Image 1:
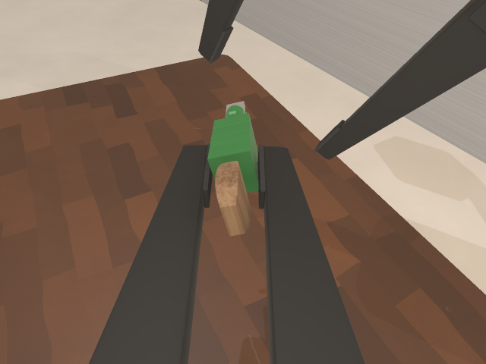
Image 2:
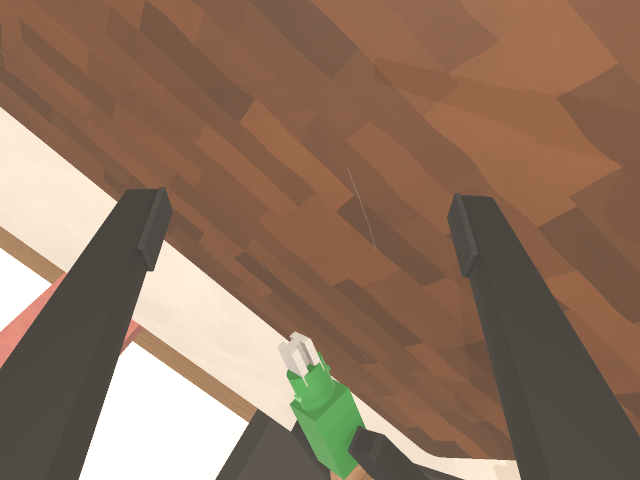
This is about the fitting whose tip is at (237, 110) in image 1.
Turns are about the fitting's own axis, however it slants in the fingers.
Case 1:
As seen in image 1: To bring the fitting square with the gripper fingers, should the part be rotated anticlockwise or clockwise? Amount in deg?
clockwise, 14°
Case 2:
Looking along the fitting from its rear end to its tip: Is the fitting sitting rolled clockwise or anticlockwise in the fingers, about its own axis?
anticlockwise
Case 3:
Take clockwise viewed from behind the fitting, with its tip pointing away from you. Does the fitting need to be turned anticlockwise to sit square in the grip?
no
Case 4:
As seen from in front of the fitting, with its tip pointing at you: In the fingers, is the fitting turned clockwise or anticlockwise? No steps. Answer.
clockwise
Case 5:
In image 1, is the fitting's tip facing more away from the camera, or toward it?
away
